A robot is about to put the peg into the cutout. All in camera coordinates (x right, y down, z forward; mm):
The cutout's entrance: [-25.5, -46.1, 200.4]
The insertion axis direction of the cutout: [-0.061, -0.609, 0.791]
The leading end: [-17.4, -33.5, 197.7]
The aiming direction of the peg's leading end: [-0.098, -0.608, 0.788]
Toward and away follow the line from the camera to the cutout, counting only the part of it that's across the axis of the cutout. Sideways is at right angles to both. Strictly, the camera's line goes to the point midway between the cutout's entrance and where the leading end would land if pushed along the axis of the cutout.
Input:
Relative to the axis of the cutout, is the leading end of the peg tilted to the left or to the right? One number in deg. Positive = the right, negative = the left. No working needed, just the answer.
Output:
-2
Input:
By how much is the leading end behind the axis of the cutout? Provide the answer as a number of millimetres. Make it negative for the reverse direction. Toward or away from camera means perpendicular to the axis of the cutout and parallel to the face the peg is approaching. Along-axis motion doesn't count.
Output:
7.5
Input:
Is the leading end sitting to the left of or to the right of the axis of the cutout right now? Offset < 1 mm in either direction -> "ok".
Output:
right
